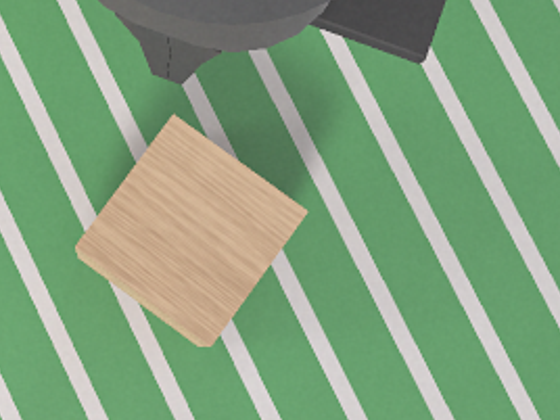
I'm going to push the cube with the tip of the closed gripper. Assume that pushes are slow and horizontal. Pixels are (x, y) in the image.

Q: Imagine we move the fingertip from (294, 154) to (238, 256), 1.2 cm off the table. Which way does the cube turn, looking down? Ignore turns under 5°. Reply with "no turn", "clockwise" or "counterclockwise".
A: clockwise

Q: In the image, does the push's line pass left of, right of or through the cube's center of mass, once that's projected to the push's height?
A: Right of it

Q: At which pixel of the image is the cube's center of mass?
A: (186, 236)

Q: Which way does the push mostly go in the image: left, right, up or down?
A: down
